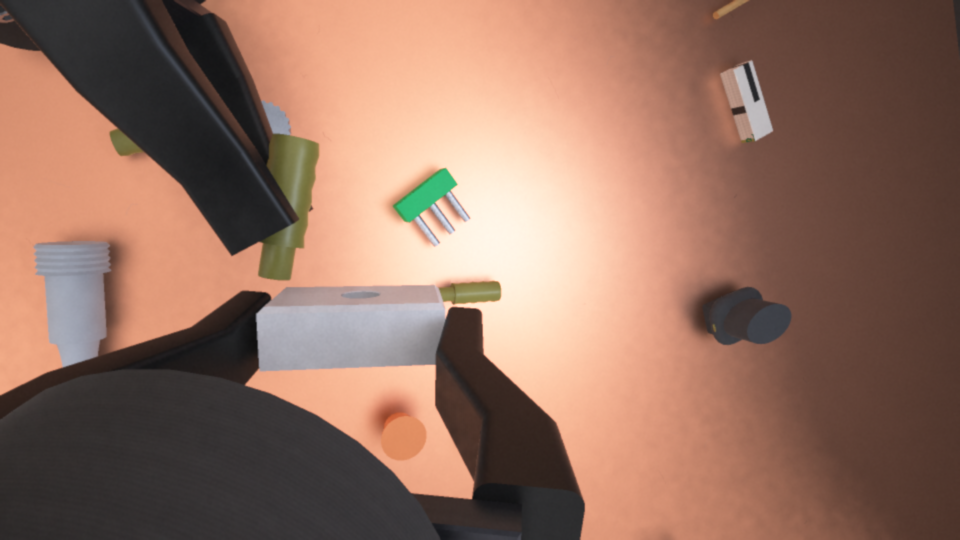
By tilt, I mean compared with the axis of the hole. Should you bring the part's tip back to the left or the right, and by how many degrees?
The right, 10.8°
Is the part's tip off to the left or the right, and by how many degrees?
The left, 10.8°
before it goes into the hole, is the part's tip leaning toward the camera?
yes
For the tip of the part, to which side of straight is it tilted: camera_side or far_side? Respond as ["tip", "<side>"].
["tip", "camera_side"]
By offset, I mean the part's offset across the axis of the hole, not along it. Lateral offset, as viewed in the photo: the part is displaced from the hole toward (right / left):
Left
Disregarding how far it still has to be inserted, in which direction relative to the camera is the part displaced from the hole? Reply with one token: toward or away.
away
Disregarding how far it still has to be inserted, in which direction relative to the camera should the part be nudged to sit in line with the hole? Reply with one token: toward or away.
toward
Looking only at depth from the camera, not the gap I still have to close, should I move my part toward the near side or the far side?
Toward the near side.
